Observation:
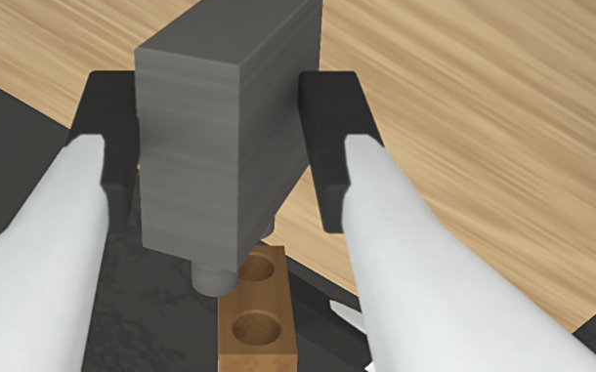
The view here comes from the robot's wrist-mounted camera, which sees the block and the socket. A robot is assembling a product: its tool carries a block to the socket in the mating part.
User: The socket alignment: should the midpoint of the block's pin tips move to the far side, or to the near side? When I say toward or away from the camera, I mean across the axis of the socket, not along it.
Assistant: Far side
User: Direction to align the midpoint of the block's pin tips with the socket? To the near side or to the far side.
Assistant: Far side
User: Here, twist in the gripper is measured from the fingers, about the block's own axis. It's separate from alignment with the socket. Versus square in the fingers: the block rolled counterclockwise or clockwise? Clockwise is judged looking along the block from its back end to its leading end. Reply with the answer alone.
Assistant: Clockwise
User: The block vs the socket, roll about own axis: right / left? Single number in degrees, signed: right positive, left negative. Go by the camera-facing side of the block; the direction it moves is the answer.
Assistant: -24
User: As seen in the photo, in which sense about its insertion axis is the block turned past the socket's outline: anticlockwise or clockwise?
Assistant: clockwise
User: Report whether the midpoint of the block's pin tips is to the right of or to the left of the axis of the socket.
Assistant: Left
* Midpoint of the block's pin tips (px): (234,255)
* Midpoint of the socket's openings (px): (254,295)
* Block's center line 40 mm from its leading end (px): (237,57)
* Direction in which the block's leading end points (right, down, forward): [0.00, 0.90, 0.43]
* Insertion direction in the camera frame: [0.00, 0.90, 0.43]
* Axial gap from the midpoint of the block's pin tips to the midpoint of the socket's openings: 11 mm
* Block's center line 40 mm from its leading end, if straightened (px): (237,57)
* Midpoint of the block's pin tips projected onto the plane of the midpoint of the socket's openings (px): (234,302)
